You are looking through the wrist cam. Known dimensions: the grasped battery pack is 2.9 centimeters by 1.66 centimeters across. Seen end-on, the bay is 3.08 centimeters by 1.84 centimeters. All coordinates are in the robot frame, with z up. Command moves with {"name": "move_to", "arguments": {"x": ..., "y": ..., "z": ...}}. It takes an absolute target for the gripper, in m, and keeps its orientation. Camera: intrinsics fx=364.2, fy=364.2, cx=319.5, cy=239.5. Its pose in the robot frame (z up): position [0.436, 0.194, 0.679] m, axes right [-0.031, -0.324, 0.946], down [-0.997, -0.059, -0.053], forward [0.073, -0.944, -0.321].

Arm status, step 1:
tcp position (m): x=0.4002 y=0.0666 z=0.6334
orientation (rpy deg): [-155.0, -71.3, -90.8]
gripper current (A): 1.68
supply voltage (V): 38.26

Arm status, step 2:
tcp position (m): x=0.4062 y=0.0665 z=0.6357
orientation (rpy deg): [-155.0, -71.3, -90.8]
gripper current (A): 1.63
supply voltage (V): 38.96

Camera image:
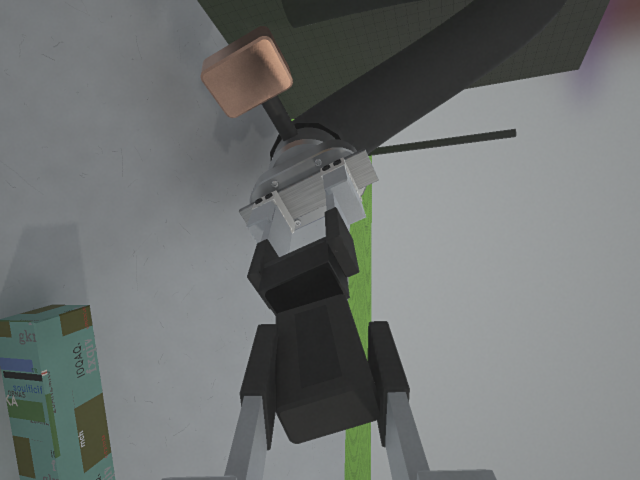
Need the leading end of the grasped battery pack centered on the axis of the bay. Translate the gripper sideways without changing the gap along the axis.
{"name": "move_to", "arguments": {"x": 0.4084, "y": 0.0692, "z": 0.6319}}

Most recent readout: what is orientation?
[-155.0, -71.3, -90.8]

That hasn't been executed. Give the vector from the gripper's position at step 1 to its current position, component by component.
x=0.0060 y=-0.0001 z=0.0023

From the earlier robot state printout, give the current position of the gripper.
x=0.4062 y=0.0665 z=0.6357
